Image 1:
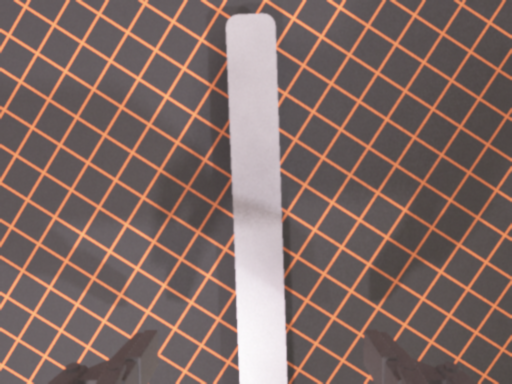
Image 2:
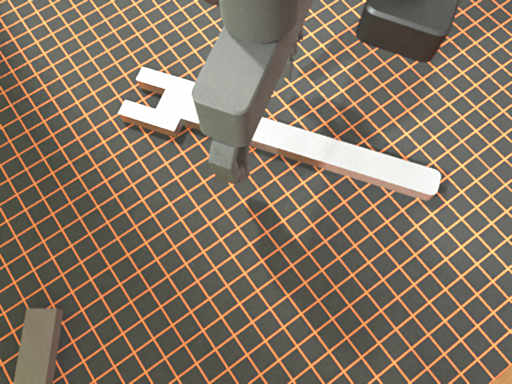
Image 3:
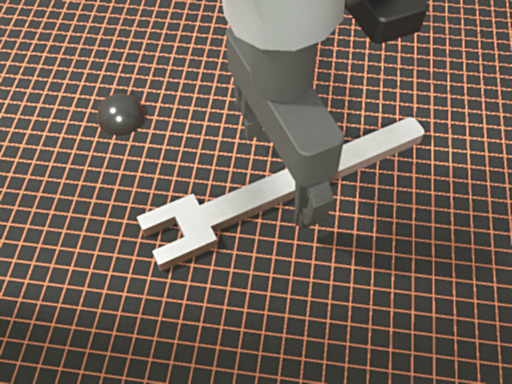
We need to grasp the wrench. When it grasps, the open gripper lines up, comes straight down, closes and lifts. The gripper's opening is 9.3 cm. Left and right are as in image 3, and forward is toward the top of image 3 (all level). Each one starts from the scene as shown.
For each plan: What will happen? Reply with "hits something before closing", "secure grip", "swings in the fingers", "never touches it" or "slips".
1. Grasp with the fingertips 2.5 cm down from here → secure grip
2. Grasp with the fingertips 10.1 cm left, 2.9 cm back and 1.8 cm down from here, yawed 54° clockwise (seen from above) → swings in the fingers
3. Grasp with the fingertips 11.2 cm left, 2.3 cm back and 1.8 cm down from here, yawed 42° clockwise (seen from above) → swings in the fingers
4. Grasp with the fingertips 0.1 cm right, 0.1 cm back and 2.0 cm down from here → secure grip
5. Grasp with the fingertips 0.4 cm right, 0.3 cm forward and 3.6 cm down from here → hits something before closing
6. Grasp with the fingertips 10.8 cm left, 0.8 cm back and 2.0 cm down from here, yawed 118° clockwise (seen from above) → hits something before closing
